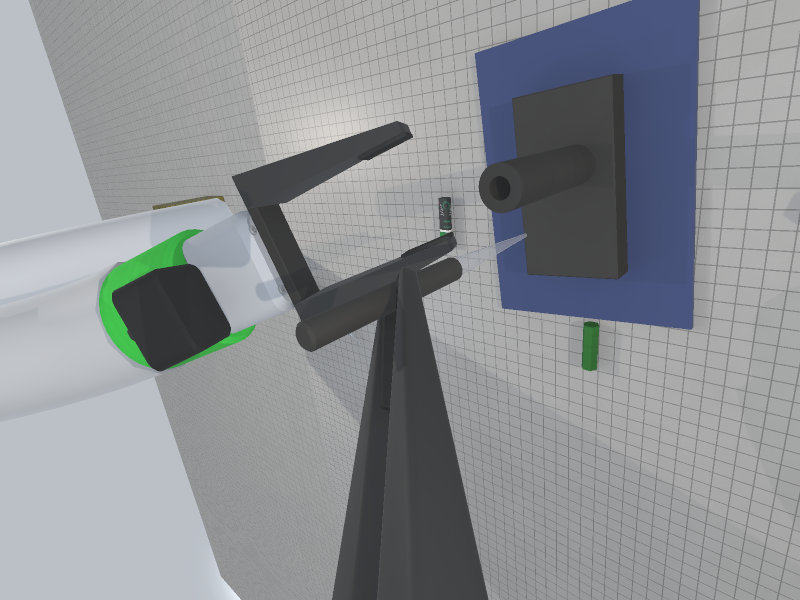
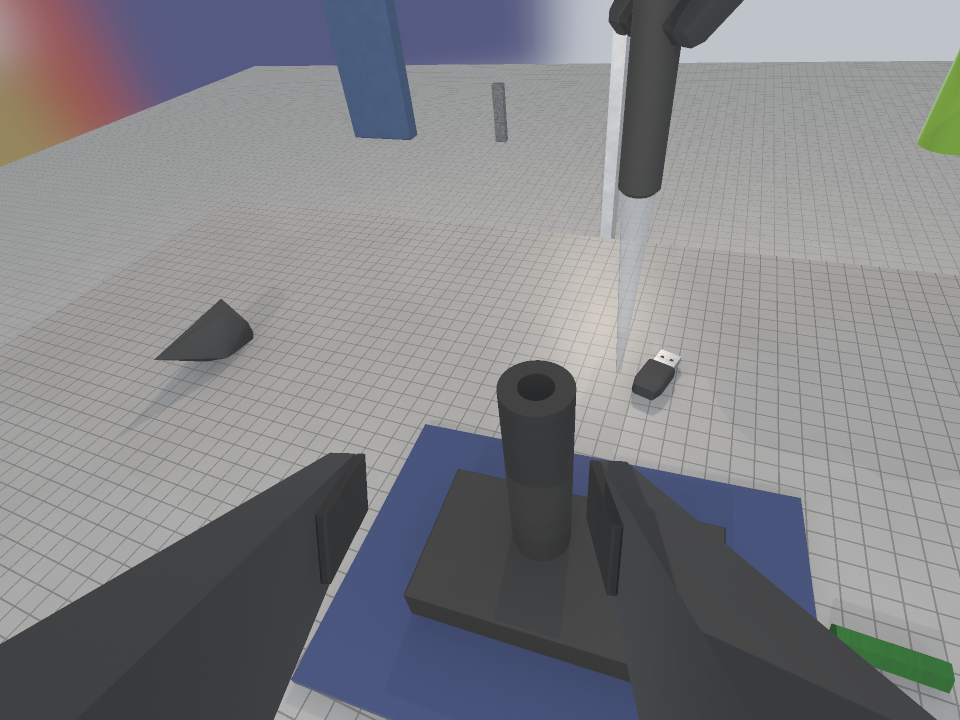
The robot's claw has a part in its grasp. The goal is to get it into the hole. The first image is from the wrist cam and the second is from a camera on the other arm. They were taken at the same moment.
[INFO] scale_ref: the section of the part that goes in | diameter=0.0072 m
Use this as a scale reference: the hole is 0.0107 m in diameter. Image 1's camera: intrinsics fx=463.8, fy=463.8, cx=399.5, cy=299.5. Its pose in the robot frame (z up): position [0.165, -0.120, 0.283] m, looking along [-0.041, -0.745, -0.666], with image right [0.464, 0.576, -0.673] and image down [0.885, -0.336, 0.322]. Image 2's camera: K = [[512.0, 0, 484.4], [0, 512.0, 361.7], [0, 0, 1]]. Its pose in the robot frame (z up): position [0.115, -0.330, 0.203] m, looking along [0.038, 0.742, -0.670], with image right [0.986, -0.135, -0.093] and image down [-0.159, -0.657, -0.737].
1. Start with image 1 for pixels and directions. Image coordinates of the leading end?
(525, 235)

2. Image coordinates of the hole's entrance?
(499, 188)

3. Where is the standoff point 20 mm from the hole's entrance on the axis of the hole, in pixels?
(474, 196)

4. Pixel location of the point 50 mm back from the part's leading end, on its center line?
(458, 266)

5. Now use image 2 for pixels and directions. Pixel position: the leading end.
(618, 371)

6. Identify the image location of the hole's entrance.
(535, 386)

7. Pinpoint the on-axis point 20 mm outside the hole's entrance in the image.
(533, 330)

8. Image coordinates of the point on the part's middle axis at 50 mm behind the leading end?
(637, 203)

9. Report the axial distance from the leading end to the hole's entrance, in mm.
0.2 mm

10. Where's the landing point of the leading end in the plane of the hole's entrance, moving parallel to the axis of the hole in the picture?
(618, 372)

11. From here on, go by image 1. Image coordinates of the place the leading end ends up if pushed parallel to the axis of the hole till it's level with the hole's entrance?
(525, 234)

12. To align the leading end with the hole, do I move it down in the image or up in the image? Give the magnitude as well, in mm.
up, 23.2 mm

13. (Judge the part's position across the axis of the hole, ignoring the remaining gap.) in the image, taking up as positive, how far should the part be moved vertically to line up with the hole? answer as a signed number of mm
+23.2 mm

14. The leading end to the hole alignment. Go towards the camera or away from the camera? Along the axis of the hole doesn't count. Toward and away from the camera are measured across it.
away

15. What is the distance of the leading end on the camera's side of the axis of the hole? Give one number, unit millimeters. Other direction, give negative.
4.6

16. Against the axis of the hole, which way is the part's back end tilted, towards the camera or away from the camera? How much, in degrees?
0 degrees

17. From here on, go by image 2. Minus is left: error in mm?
22.5 mm
